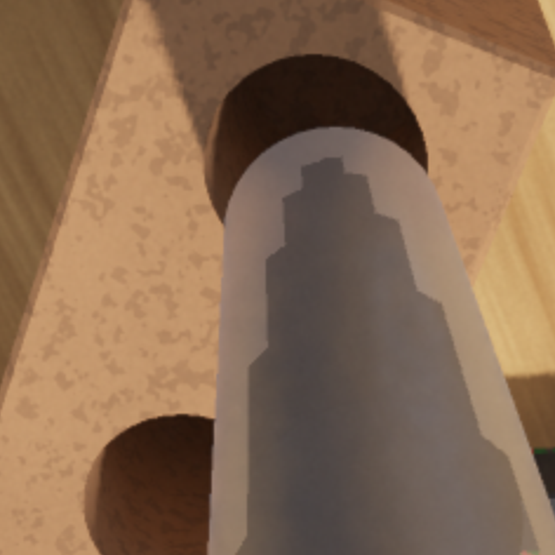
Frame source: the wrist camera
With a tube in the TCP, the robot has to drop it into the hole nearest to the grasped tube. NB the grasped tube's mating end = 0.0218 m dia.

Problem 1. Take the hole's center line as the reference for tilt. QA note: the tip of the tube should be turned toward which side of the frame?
Right

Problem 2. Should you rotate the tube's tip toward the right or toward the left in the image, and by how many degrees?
Toward the right, 4.9°

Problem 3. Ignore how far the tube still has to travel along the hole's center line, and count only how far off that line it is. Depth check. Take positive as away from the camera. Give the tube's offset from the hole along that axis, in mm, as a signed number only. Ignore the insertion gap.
+3.2

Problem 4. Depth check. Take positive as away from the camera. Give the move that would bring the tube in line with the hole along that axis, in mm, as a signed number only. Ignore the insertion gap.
-3.2

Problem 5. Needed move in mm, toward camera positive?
3.2 mm

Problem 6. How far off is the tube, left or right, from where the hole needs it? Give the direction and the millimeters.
3.1 mm right
